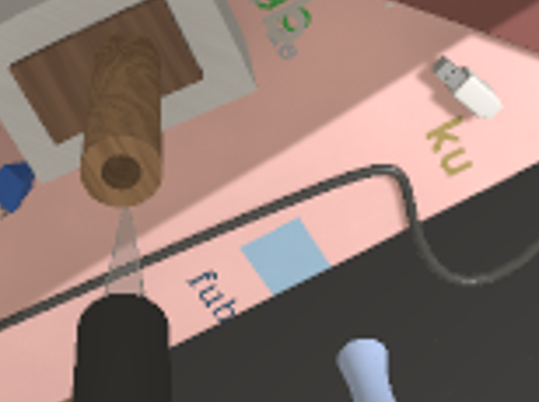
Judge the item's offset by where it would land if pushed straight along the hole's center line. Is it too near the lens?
Yes

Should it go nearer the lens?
No

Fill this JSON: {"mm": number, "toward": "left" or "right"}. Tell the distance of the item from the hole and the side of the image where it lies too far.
{"mm": 1.8, "toward": "right"}

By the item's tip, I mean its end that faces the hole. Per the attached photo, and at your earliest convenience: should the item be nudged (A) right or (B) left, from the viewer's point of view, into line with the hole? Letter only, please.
B
